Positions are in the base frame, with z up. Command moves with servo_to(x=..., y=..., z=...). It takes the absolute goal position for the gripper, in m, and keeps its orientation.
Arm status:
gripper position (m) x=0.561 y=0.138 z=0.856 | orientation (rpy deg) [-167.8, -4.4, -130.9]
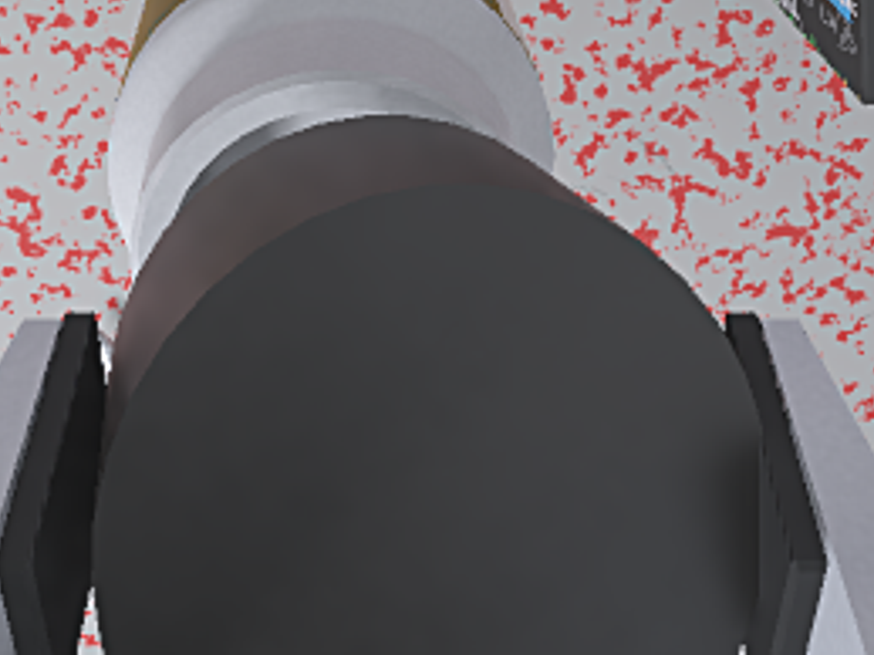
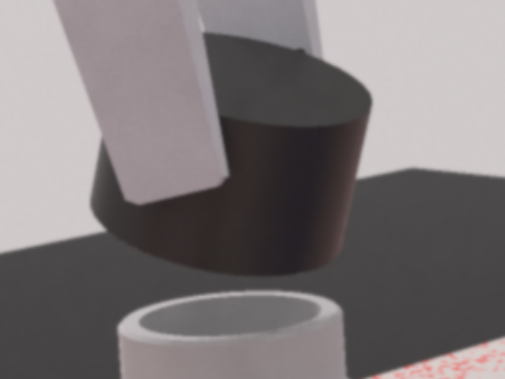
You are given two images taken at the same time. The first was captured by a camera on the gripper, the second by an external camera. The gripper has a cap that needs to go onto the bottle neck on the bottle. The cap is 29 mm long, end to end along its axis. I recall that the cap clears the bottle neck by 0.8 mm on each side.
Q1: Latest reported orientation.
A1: [-167.8, -4.4, -130.9]
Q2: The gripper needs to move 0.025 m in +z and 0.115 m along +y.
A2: servo_to(x=0.561, y=0.253, z=0.881)
